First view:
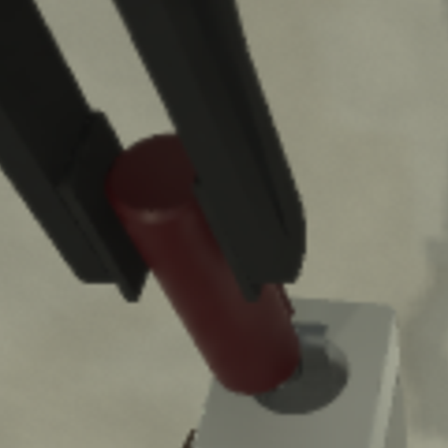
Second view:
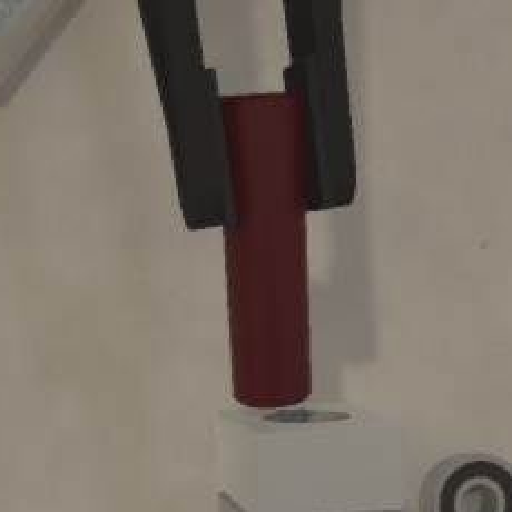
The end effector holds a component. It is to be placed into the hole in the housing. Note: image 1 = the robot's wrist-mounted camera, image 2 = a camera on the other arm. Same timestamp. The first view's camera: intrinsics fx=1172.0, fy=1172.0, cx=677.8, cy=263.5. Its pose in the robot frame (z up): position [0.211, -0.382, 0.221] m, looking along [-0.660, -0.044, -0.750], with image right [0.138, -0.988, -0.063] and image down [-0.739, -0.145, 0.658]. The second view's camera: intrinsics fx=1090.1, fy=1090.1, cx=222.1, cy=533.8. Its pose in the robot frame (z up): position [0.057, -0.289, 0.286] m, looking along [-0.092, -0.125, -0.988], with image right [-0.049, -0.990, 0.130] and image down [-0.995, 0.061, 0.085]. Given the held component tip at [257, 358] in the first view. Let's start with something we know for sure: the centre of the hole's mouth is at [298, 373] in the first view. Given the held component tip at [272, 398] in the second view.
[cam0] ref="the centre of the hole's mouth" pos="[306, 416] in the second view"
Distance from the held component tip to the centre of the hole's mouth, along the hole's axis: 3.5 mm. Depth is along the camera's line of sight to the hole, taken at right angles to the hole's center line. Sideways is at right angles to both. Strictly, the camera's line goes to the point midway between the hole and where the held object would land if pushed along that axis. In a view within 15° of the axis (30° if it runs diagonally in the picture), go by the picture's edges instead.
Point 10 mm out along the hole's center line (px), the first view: [291, 339]
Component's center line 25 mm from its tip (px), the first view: [216, 279]
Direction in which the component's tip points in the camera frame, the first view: [-0.06, 0.53, 0.84]
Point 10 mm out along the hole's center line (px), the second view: [305, 361]
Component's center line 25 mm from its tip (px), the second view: [266, 258]
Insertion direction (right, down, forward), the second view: [0.03, 0.97, 0.25]
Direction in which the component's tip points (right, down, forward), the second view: [0.06, 0.93, 0.37]
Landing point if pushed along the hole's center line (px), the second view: [272, 418]
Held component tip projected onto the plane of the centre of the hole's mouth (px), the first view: [260, 370]
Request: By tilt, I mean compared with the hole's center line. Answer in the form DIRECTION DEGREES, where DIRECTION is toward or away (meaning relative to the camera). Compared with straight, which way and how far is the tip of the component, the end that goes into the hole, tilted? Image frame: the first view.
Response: away 5
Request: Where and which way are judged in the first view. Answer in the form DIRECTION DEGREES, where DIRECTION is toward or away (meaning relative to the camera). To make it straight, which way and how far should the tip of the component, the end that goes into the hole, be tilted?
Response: toward 5
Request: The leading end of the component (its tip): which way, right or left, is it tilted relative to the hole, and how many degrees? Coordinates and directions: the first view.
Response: Right, 6°
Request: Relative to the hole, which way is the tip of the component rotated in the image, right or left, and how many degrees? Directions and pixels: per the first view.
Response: Right, 6 degrees
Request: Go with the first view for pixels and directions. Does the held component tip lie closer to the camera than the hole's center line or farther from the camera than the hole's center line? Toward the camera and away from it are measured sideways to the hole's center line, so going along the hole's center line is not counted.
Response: Farther
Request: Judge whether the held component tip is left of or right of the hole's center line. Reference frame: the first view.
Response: Left
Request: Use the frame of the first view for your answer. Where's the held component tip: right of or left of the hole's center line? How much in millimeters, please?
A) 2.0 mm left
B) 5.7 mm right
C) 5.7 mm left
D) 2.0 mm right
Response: C
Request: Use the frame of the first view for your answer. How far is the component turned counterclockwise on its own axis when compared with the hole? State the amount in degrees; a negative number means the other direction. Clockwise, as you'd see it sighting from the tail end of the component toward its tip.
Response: -19
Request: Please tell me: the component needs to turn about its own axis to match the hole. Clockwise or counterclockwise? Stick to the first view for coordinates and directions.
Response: Counterclockwise
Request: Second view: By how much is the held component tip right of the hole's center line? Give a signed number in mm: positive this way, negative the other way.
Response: -6.1
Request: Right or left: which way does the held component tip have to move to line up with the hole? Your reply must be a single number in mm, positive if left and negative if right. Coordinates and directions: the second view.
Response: -6.1
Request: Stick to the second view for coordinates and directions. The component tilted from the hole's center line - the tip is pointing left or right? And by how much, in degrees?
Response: 2 degrees right
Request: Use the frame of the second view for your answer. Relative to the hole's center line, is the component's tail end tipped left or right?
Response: Left
